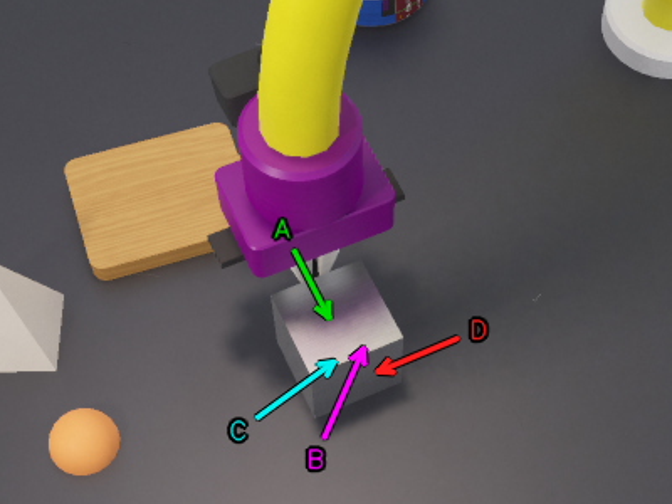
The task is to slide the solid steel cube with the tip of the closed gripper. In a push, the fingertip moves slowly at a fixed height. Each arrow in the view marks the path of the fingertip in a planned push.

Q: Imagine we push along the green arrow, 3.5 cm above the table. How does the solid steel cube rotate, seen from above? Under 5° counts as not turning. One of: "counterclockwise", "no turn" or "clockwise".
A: no turn
